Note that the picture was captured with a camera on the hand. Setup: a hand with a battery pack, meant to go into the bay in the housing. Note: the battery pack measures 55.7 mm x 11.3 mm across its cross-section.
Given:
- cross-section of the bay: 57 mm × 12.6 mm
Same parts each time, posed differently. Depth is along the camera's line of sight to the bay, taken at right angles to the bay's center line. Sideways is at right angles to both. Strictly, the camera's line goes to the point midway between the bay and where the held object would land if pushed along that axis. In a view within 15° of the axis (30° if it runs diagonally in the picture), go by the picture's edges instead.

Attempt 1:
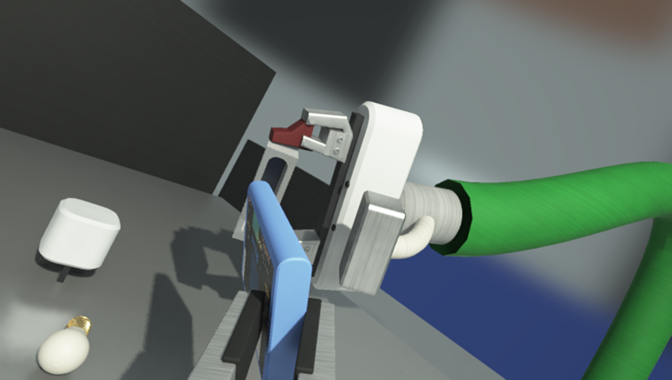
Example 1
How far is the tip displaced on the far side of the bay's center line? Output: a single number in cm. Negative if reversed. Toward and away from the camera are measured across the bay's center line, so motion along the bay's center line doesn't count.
+0.27
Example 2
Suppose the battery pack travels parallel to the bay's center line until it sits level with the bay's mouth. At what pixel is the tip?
(262,202)

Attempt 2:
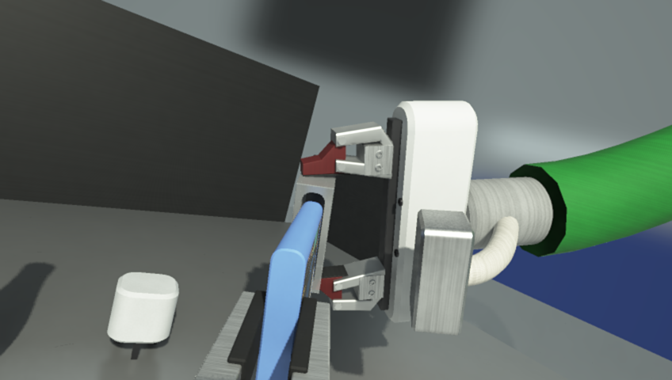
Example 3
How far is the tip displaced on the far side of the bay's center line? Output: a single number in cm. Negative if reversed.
+0.29
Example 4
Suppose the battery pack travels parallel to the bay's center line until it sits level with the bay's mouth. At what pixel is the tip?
(307,245)

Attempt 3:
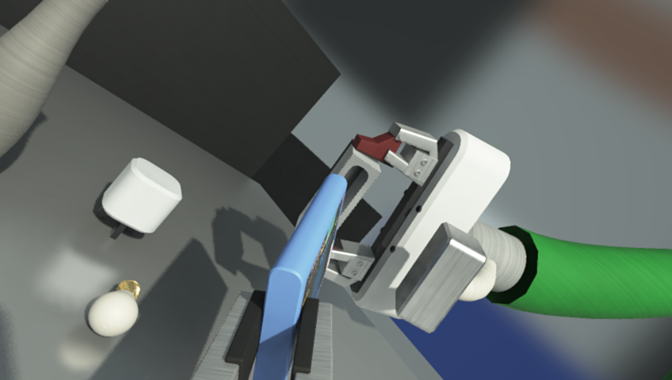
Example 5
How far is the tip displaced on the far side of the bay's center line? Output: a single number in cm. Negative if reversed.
-0.17
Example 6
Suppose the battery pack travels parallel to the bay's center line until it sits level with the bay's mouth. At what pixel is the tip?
(330,201)

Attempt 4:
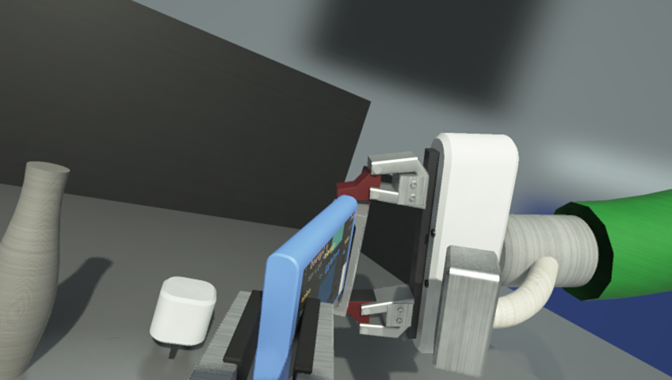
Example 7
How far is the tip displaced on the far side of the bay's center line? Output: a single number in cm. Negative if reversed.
-1.69
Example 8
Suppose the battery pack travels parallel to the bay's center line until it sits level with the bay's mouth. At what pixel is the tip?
(343,237)

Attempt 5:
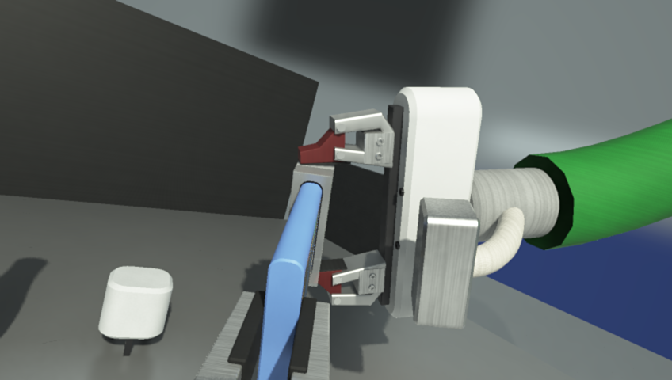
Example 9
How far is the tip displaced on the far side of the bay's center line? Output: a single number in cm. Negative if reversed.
0.00
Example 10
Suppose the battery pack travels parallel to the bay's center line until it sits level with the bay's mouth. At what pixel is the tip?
(305,231)

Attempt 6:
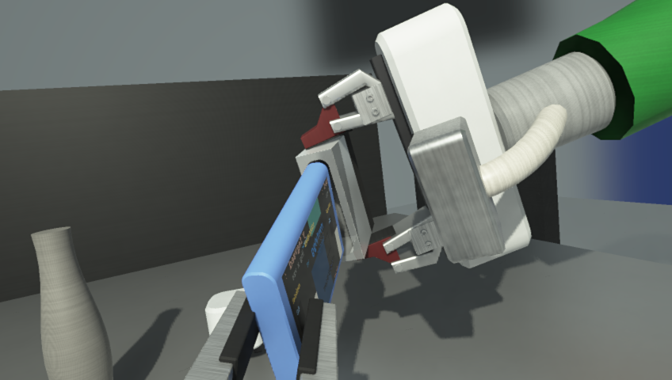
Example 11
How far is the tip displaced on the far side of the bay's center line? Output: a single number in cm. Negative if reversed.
-0.21
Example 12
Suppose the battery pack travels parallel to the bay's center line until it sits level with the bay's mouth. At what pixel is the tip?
(329,205)

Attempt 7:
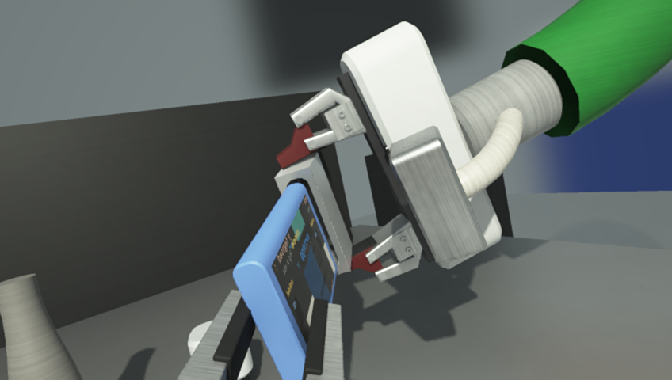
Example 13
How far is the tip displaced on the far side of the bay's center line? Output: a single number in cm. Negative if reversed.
0.00
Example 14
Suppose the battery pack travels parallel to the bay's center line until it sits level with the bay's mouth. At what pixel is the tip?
(313,226)

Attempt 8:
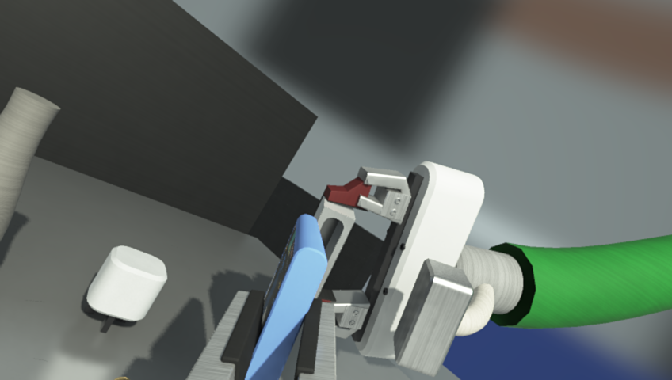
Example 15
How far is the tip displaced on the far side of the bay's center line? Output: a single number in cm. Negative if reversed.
-0.56
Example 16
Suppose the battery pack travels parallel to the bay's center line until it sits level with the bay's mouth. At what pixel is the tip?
(294,247)
